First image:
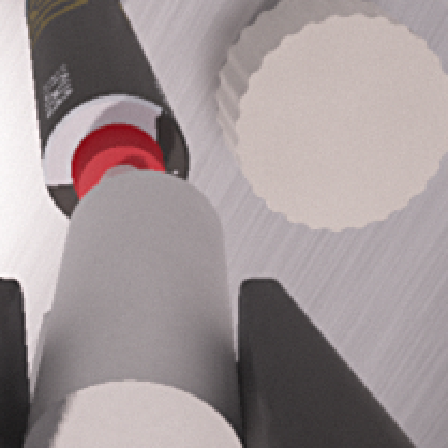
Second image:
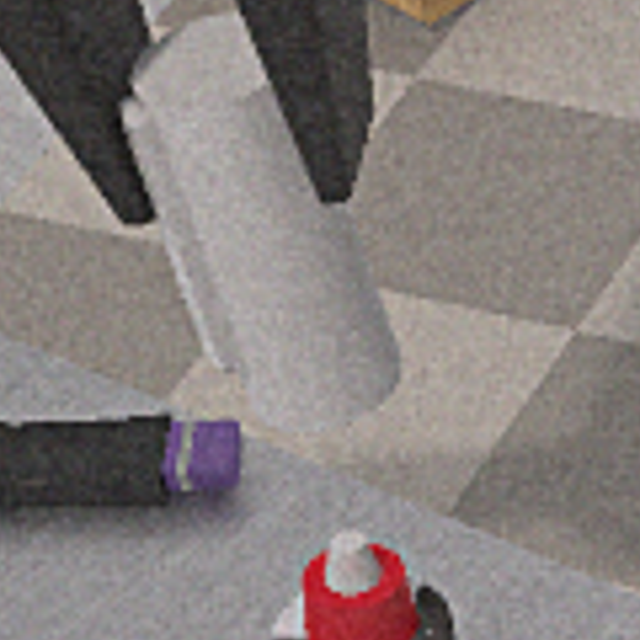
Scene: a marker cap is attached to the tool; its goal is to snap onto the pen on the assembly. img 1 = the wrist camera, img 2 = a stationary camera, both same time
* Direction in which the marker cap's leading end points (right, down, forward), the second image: [0.19, 0.70, 0.69]
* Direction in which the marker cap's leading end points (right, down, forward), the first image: [0.00, -0.33, 0.94]
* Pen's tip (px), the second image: [347, 541]
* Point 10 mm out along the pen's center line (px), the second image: [335, 471]
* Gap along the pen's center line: 19.5 mm
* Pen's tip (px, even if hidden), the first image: [127, 202]
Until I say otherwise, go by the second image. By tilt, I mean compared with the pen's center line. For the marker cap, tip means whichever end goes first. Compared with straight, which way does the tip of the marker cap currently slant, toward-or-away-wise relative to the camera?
Toward the camera
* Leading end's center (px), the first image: [145, 242]
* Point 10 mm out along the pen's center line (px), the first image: [136, 235]
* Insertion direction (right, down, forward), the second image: [0.04, 0.70, 0.71]
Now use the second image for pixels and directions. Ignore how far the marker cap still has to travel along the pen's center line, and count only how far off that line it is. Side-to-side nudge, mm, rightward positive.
-0.8 mm
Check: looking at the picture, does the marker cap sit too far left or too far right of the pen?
Too far right
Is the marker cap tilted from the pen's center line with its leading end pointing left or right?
Right
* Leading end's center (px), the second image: [327, 384]
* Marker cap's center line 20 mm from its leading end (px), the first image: [140, 332]
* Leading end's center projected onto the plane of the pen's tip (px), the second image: [351, 522]
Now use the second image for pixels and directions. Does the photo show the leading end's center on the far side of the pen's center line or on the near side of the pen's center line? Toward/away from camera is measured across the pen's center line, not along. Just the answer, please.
Far side
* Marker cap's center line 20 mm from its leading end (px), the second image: [274, 236]
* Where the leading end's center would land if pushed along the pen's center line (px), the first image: [125, 178]
